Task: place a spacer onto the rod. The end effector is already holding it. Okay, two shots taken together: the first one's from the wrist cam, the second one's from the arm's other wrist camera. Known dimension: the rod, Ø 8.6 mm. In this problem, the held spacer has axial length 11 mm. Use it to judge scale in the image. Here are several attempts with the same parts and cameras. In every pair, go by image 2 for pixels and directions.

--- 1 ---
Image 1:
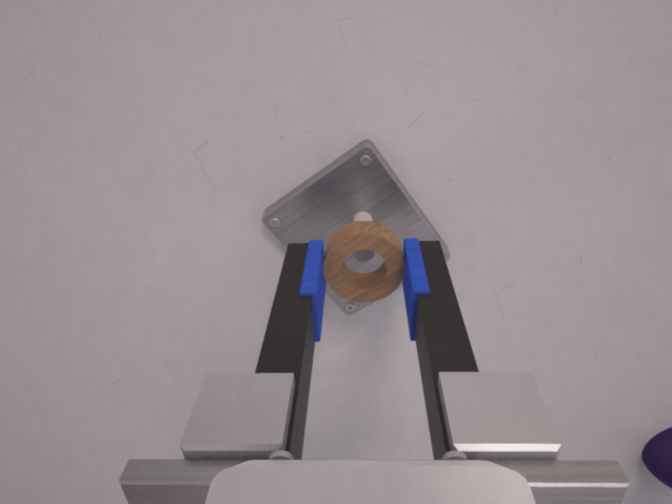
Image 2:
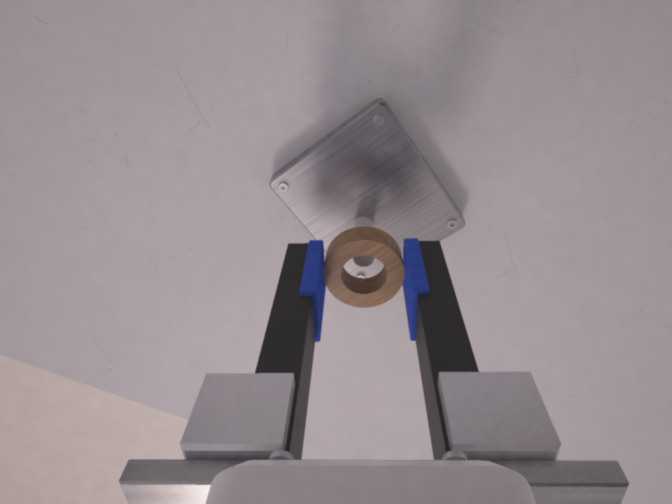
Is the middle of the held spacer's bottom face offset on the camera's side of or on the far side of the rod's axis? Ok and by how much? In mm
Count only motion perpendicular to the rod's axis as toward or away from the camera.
0 mm

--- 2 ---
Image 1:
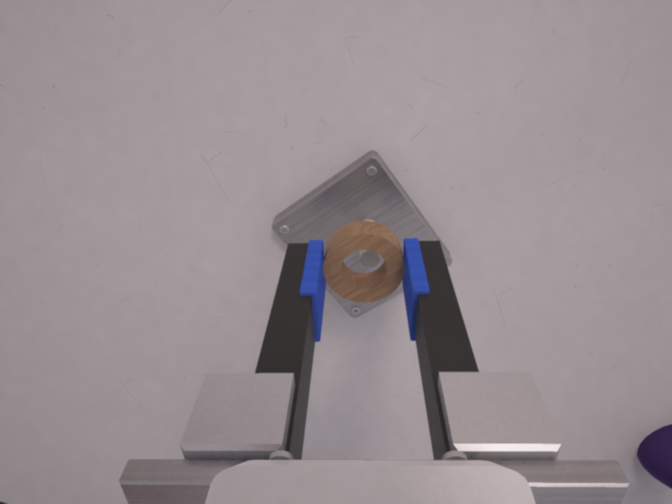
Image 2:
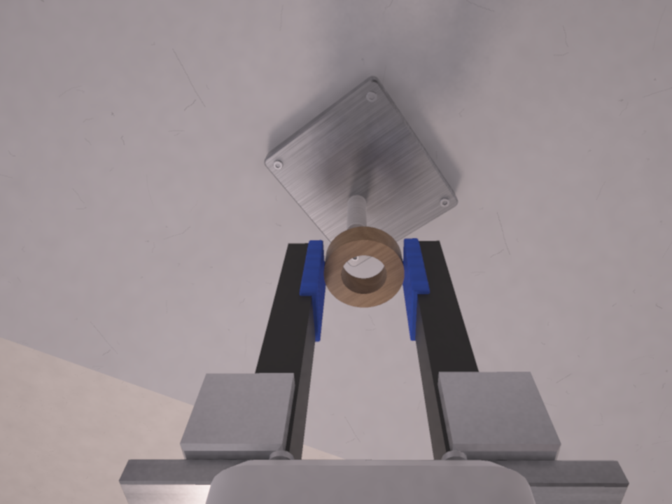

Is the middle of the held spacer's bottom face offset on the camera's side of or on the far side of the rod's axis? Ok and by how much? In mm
Far side, 8 mm
